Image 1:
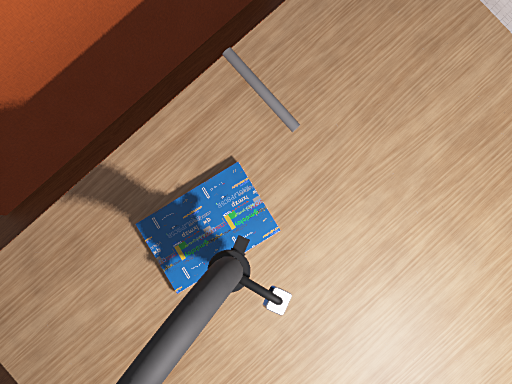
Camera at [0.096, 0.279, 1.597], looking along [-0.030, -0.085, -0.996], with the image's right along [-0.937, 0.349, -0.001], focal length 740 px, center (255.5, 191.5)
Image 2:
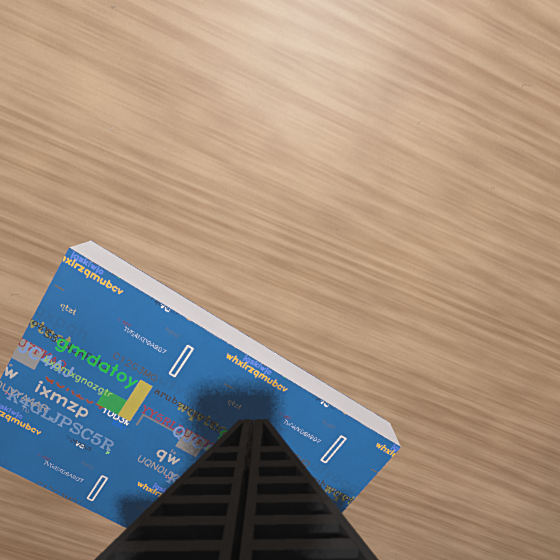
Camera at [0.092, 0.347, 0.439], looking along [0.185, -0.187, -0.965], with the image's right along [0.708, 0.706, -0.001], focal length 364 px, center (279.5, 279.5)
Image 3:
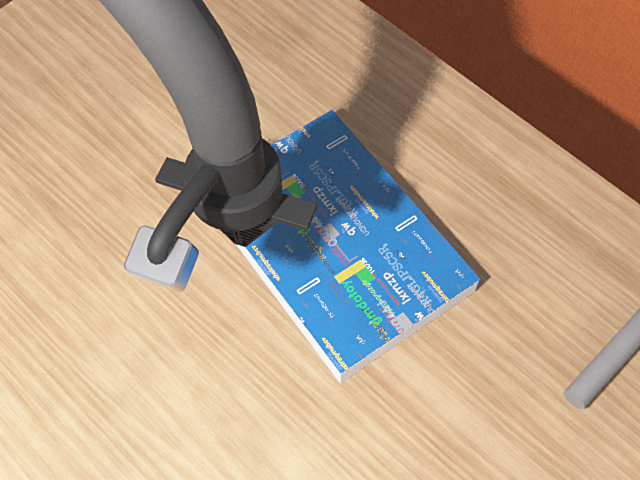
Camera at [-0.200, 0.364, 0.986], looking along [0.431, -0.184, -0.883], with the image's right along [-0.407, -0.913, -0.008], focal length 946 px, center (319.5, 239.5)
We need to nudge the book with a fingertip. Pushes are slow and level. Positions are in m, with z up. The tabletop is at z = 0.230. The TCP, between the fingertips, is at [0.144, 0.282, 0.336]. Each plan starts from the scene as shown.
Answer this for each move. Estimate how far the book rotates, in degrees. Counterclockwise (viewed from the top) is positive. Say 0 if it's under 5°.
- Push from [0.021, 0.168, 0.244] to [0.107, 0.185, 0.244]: 0
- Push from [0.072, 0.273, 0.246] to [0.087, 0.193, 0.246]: 25
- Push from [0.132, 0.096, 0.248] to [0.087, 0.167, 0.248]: -28
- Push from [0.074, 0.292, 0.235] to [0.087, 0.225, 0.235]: 15
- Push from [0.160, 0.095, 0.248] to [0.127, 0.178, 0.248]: -23
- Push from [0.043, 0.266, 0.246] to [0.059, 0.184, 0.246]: 25
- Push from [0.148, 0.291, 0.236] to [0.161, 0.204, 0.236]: 0
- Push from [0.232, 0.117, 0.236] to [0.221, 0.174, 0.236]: 19
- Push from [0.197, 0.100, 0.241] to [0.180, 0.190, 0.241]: 18
